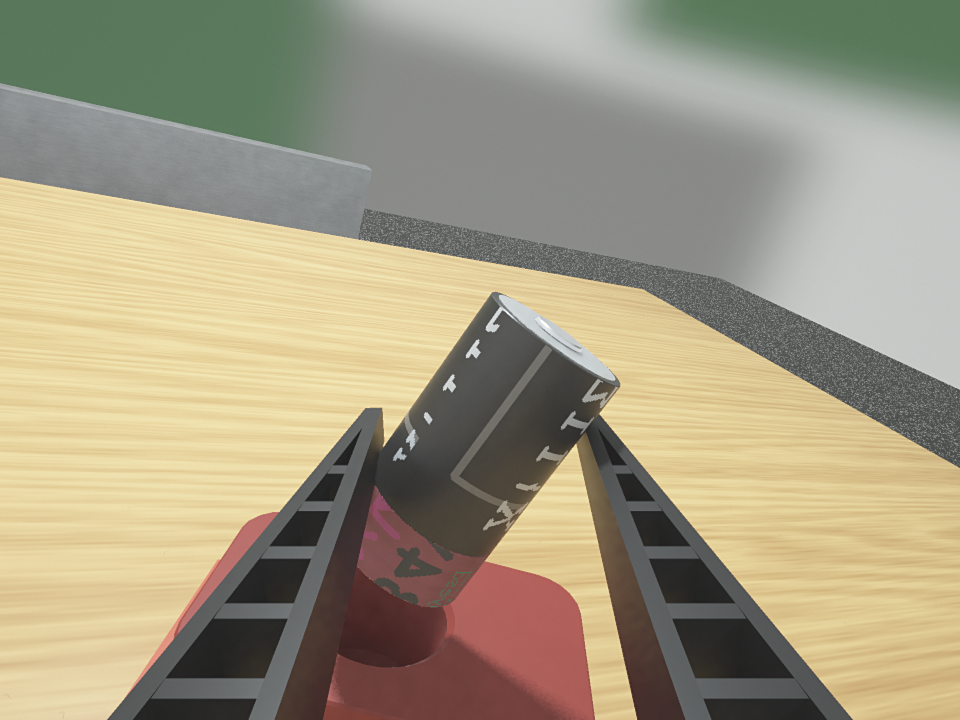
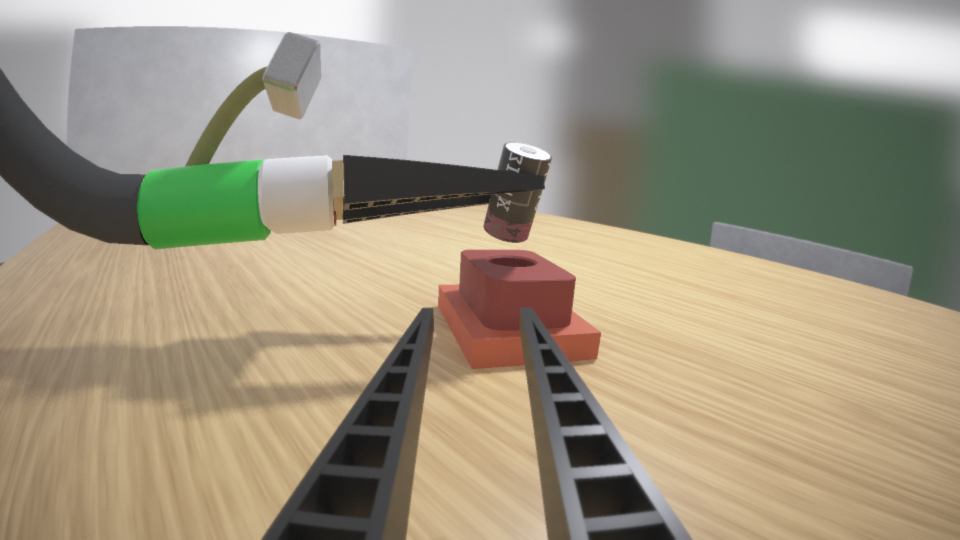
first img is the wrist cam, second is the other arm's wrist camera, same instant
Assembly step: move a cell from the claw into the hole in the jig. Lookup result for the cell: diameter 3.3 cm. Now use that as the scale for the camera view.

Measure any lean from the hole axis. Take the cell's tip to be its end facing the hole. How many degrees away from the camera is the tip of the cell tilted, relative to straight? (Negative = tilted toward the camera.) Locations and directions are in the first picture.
-5°
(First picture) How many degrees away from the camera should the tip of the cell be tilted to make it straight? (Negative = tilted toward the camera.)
5°
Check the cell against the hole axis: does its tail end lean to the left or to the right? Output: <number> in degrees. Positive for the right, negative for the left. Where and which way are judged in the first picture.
20
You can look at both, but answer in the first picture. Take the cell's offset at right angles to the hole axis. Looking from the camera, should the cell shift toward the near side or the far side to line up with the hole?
Far side
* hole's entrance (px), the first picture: (380, 607)
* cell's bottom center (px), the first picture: (398, 552)
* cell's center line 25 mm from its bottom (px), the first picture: (460, 468)
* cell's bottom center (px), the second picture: (505, 231)
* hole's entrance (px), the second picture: (511, 260)
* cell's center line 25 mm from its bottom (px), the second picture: (514, 199)
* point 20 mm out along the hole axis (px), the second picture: (513, 233)
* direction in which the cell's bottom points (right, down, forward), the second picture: [-0.21, 0.82, 0.53]
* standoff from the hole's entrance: 22 mm
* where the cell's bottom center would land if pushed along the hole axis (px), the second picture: (503, 261)
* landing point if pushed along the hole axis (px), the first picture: (378, 626)
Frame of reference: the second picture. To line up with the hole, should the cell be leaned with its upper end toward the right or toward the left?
Its upper end should be leaned toward the left.
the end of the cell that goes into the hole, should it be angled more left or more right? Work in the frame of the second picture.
right
